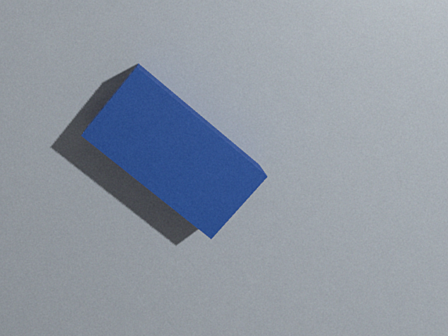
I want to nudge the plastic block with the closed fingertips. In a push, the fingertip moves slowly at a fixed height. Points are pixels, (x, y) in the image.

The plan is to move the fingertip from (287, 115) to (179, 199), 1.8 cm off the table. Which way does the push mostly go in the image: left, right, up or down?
left

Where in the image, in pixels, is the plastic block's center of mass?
(174, 150)

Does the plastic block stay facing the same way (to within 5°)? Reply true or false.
false
